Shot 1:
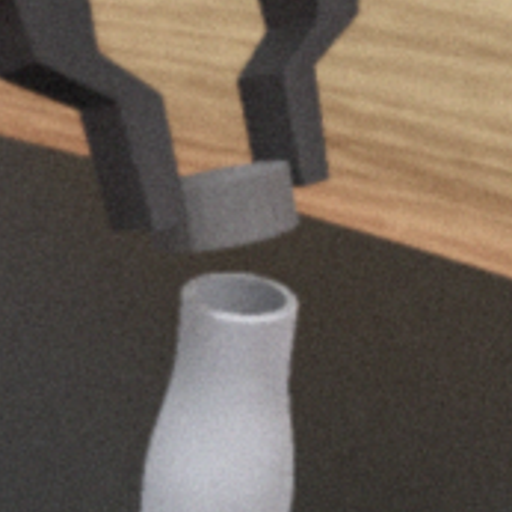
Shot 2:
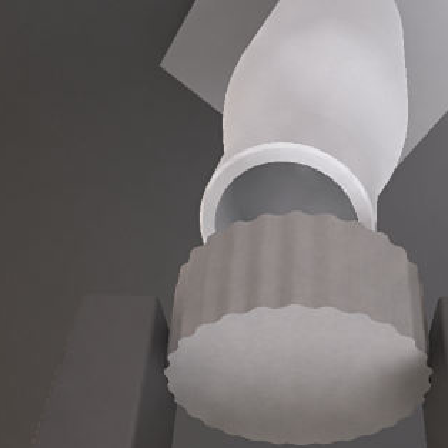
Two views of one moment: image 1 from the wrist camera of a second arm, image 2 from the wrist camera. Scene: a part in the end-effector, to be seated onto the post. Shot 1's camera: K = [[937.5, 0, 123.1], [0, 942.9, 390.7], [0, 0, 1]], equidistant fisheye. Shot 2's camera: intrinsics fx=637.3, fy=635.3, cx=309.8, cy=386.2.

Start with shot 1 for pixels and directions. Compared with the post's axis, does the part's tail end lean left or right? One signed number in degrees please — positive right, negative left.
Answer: -16

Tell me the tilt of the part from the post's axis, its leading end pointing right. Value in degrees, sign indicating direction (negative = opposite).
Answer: 16

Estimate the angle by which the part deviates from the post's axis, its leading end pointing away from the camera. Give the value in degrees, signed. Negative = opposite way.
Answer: -10

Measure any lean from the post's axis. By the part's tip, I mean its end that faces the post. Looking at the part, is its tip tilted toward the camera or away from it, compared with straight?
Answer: toward
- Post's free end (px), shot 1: (240, 295)
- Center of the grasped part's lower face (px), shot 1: (226, 234)
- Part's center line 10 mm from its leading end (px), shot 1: (217, 189)
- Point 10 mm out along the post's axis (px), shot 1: (244, 253)
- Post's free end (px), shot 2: (286, 232)
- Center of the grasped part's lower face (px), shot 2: (299, 302)
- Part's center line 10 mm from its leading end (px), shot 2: (299, 365)
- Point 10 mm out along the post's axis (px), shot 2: (277, 267)
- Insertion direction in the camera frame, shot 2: [0.09, -0.65, 0.76]
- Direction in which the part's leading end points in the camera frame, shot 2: [0.00, -0.86, 0.52]
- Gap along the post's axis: 14.1 mm
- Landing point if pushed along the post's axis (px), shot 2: (309, 251)
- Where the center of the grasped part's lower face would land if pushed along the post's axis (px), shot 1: (220, 293)
